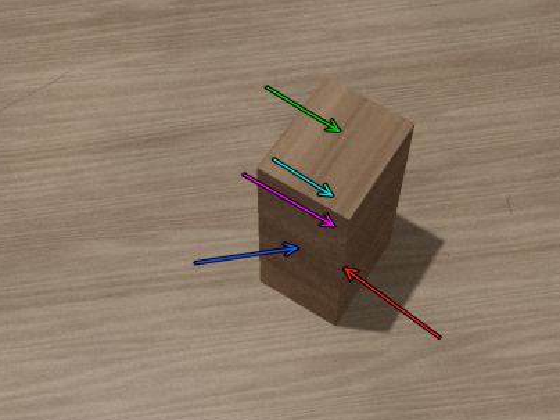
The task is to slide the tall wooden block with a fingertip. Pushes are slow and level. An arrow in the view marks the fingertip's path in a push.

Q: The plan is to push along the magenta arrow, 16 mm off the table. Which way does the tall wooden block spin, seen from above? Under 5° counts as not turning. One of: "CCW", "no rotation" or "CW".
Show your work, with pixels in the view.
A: The push goes from [243, 174] to [333, 225].
In the view, it goes mostly right.
The center of mass is at [330, 209]. Projected to the push's height, it's at [327, 242].
The push's line passes above the center of mass.
Pushing right, above the center of mass, turns it clockwise.
Answer: CW
